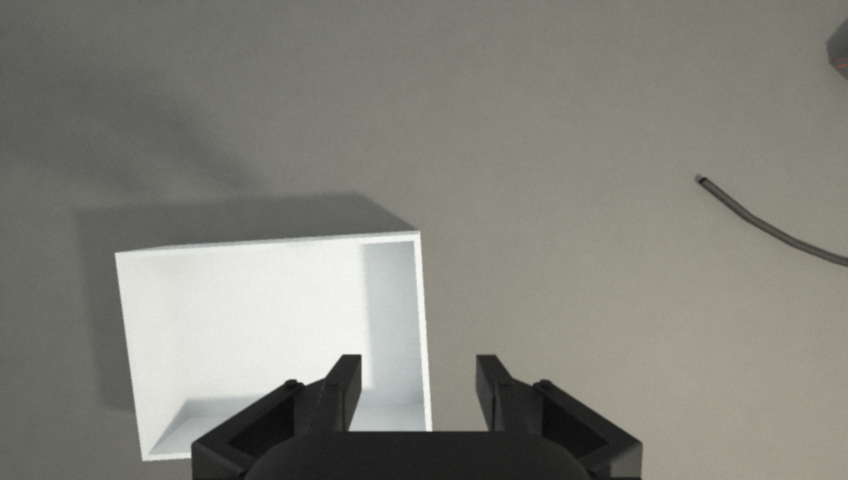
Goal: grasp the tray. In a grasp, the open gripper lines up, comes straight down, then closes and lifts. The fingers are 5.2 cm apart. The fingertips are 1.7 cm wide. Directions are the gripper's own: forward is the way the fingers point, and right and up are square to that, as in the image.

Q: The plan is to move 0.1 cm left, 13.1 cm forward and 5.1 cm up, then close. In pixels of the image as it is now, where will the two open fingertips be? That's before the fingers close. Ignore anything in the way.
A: (385, 239) and (450, 239)

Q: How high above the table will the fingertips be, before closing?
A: 1.2 cm

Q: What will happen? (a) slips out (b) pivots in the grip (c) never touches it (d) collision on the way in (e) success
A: d

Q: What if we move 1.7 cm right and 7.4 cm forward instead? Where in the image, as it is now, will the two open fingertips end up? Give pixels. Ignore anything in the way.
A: (405, 322) and (483, 322)

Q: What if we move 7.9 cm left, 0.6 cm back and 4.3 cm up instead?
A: (173, 280) and (295, 281)
